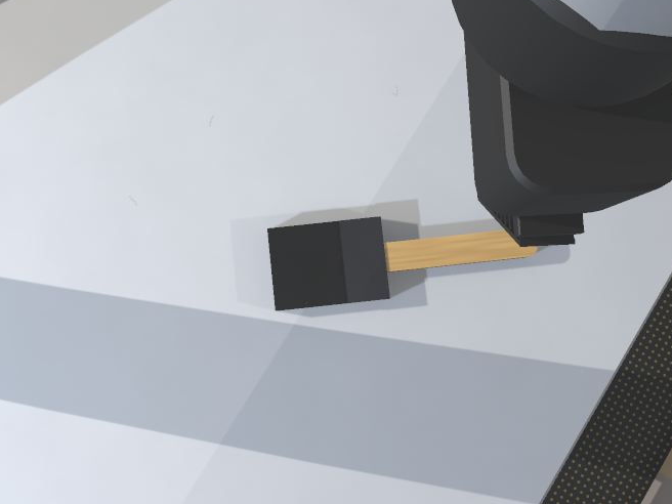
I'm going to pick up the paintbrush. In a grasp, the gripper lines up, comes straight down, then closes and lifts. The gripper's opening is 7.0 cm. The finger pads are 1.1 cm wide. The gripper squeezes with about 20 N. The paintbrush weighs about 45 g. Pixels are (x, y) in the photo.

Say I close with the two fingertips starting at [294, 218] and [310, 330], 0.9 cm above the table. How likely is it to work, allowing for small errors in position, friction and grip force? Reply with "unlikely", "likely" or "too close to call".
too close to call
